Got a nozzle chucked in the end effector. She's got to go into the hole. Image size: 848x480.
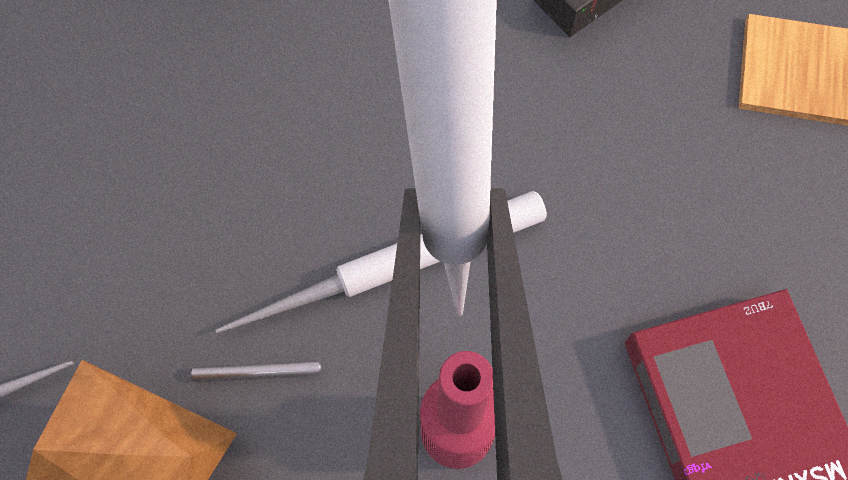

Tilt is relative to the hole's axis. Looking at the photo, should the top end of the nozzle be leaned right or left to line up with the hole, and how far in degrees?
Right, 3°
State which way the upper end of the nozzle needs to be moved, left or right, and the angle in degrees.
Right, 3 degrees
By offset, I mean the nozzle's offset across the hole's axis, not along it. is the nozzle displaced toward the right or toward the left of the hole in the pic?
toward the left
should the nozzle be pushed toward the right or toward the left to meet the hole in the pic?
toward the right
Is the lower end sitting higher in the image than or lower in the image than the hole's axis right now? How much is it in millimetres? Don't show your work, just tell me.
7.8 mm higher
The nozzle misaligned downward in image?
No
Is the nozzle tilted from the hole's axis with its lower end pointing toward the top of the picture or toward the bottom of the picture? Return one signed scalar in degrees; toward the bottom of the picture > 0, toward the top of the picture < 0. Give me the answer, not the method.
1
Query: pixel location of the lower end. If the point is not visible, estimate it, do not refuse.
[459, 313]
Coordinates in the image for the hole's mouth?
[466, 377]
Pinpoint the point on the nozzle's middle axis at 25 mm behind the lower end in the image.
[457, 275]
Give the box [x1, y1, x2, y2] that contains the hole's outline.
[452, 363, 480, 391]
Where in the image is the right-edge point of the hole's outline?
[480, 377]
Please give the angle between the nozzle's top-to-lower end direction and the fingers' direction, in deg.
70
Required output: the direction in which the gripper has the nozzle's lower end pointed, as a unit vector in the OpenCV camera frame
[0.05, 0.37, 0.93]
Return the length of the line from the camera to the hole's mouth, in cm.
23.7 cm
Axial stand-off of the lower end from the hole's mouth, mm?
Hard to tell from nearly end-on: about 23 to 48 mm. A side view would settle it.
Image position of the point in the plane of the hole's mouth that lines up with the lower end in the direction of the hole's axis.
[456, 347]
